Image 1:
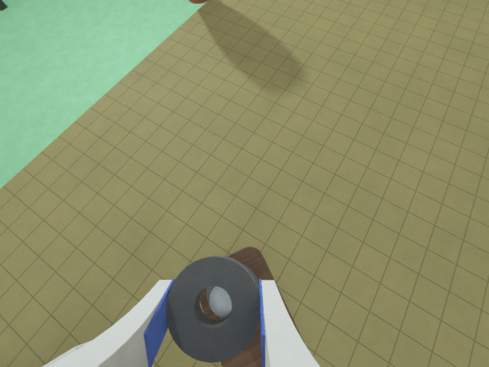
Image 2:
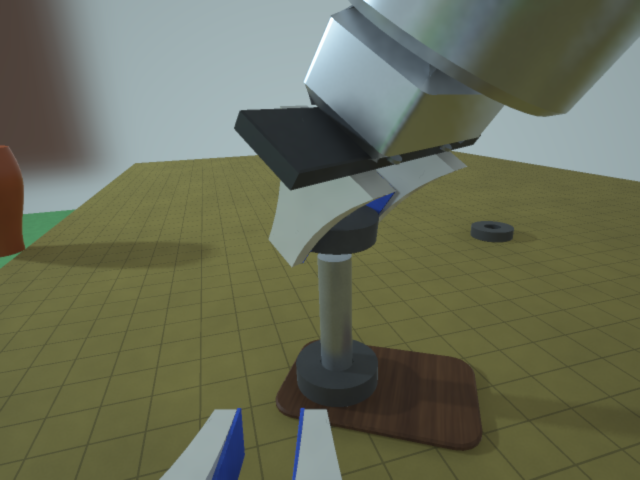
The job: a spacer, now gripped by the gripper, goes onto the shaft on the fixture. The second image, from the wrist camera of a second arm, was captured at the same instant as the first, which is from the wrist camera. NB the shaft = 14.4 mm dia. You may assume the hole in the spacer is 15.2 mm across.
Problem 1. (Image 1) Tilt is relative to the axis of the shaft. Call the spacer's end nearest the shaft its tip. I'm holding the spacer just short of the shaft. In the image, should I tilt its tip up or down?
Down
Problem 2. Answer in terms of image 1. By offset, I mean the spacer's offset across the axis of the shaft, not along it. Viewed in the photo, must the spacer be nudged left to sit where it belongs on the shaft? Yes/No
No
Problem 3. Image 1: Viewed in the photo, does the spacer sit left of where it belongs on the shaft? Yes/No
Yes
